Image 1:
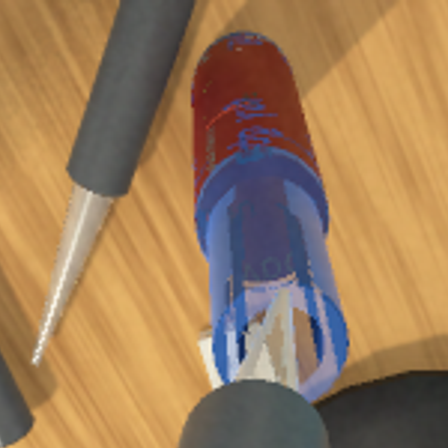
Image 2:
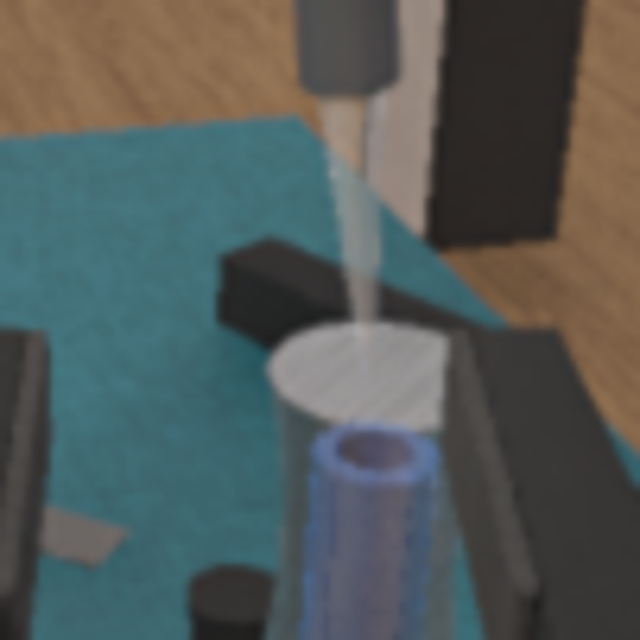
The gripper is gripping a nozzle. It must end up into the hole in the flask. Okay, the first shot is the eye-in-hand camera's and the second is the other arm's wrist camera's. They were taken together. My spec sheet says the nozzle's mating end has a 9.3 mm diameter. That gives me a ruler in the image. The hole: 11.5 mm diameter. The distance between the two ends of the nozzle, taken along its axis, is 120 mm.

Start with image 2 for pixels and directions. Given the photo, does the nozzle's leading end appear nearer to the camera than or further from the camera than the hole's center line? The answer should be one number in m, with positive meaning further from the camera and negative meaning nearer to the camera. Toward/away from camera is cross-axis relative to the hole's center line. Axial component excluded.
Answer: +0.0097

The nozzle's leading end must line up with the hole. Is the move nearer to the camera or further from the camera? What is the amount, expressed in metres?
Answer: Nearer, 0.0097 m

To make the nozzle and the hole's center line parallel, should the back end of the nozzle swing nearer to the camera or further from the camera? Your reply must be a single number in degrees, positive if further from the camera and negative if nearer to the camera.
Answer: -1

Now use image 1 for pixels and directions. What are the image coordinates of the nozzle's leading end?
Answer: [283, 296]

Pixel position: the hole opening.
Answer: [280, 348]

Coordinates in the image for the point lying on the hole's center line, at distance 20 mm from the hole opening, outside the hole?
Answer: [290, 415]

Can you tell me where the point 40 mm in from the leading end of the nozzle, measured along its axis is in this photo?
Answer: [258, 430]

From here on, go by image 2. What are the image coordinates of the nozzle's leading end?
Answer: [368, 371]

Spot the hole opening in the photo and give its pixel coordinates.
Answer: [376, 450]

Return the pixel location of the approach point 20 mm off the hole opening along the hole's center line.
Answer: [386, 326]

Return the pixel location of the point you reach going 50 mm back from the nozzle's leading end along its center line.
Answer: [348, 41]

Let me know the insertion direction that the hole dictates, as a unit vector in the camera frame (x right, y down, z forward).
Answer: [-0.02, 0.90, 0.44]

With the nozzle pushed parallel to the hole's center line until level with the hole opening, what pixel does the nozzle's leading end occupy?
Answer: [364, 416]

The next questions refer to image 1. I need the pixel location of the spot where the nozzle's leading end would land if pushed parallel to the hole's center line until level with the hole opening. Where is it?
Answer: [279, 273]
